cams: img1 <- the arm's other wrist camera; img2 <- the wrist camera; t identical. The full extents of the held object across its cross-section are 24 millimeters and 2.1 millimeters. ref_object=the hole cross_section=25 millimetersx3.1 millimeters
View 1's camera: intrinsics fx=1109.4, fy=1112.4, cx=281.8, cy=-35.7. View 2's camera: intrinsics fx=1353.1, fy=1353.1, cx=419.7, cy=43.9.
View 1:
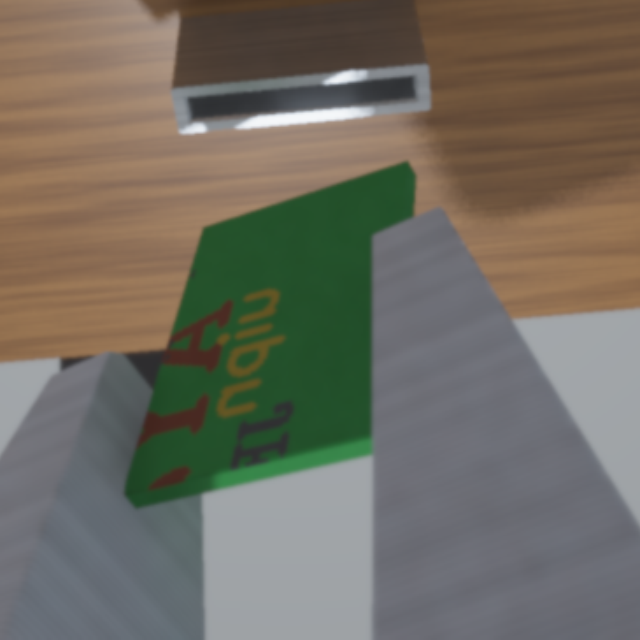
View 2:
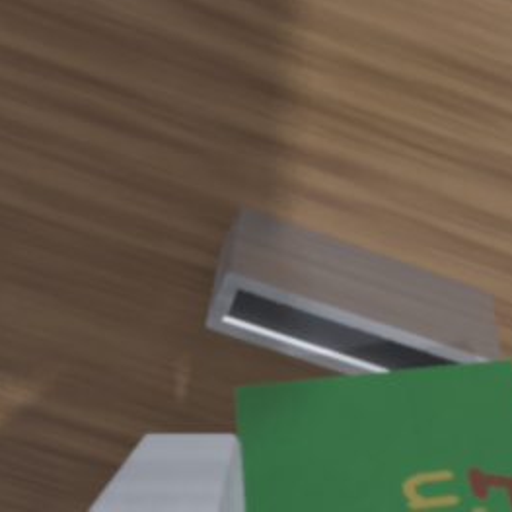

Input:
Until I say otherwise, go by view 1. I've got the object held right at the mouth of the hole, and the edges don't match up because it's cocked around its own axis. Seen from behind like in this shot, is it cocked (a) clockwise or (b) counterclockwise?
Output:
b
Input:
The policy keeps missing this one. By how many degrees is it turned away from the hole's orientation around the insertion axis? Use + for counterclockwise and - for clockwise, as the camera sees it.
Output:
23°
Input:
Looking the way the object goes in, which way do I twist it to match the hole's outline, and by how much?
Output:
Clockwise, 23°
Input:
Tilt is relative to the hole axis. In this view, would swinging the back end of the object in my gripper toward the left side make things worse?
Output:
Yes
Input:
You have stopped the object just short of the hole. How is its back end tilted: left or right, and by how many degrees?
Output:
Left, 9°
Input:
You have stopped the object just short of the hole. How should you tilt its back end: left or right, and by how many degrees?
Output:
Right, 9°
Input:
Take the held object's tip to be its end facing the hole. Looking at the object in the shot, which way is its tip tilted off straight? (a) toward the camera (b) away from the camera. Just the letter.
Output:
b
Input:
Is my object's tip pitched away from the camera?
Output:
Yes.
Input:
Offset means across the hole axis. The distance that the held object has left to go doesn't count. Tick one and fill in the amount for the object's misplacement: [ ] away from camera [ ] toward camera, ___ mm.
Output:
Away from camera, 4.1 mm
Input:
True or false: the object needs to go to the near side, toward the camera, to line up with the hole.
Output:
True
